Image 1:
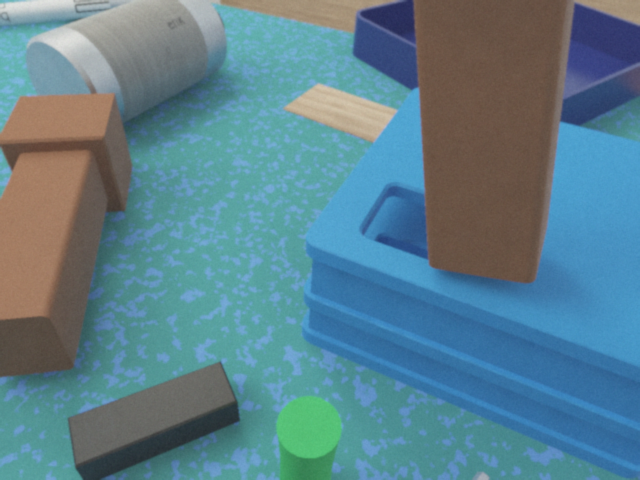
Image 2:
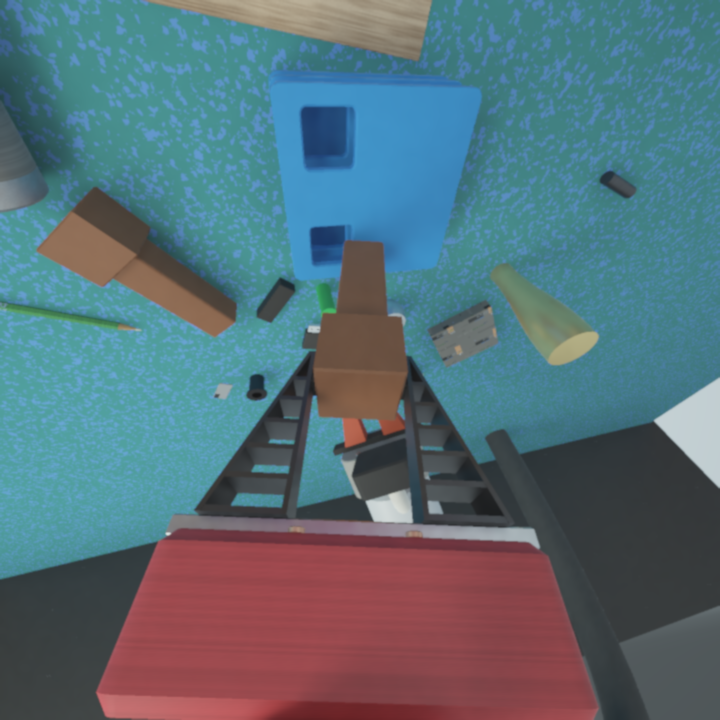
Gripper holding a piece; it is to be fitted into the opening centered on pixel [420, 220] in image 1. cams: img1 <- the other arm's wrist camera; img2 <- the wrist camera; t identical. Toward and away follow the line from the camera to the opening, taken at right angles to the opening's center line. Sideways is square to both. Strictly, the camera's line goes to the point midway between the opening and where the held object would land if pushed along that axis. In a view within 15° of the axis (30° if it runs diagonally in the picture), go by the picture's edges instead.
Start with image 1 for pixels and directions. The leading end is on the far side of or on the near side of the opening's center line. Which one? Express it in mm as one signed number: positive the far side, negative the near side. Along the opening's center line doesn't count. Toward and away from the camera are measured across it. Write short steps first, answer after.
Image 1: leading end at (488, 243), opening at (420, 220)
Image 2: leading end at (363, 258), opening at (332, 246)
Let g be the gap along the axis, d the offset away from image 1's camera, and s the offset to the right in image 1
s ≈ 20.7 mm
In image 1 it looks -2.0 mm out along the axis: 0.77 g + 0.63 d - 0.05 s = -2.0
In image 2 it looks 14.4 mm out along the axis: 0.5 g - 0.85 d + 0.18 s = 14.4
Solving: g = 6.1 mm, d = -9.0 mm
So: -9.0

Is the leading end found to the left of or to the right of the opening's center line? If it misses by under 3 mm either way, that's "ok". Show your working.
Leading end at (488, 243), opening at (420, 220)
Gap along the axis ≈ 6.2 mm
Pushed straight in, it lands at (482, 259)
Its miss has a component of 71.4 px right
Scale that way ≈ 3.45 px/mm
Offset = 71.4 / 3.45 = 20.7 mm
So: Right

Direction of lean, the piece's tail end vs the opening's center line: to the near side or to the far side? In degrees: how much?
Far side, 1°

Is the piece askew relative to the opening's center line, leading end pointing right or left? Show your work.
Leading end at (488, 243)
50 mm back along its center line: (495, 66)
If it were straight, that would be at (555, 73)
The difference has a component of 59.6 px left
At about 4.84 px/mm, that's 59.6 / 4.84 = 12.3 mm
Its tail end leans asin(12.3 / 50) = 14° that way, so its leading end points right
So: Right
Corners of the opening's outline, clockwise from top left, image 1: (391, 181), (476, 208), (454, 266), (358, 233)
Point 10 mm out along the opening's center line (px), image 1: (426, 194)
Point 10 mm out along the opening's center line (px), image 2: (334, 254)
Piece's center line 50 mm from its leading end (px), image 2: (361, 302)
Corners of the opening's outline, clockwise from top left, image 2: (310, 228), (353, 225), (352, 263), (313, 266)
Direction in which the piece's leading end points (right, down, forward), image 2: [0.03, -0.73, 0.68]
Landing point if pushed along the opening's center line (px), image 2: (361, 254)

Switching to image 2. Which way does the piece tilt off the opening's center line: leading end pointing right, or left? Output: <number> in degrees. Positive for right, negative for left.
13
